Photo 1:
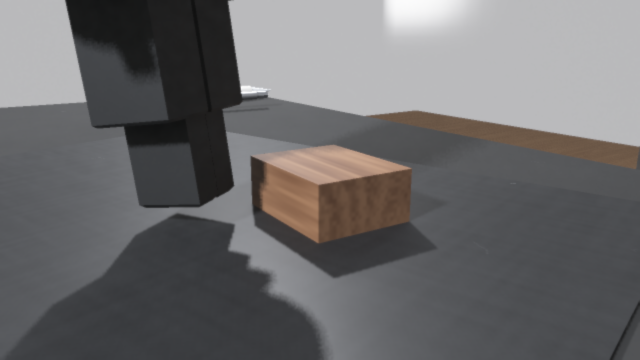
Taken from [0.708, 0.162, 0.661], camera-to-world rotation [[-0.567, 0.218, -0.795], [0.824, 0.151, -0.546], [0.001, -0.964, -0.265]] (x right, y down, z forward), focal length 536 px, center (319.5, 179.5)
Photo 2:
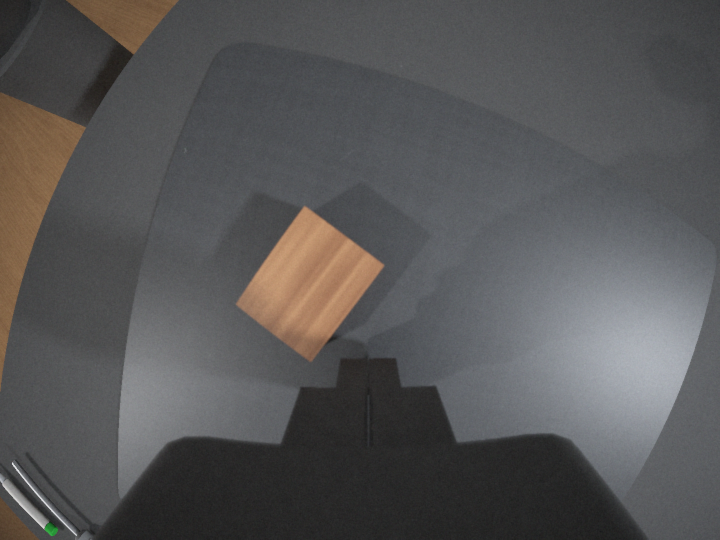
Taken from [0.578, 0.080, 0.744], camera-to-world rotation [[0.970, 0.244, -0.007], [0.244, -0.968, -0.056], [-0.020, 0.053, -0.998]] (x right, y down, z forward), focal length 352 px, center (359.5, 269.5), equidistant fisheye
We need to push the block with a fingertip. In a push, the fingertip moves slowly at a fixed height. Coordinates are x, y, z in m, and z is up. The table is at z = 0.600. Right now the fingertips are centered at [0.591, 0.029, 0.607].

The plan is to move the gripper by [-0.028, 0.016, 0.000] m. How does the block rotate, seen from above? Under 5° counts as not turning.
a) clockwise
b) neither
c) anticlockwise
a
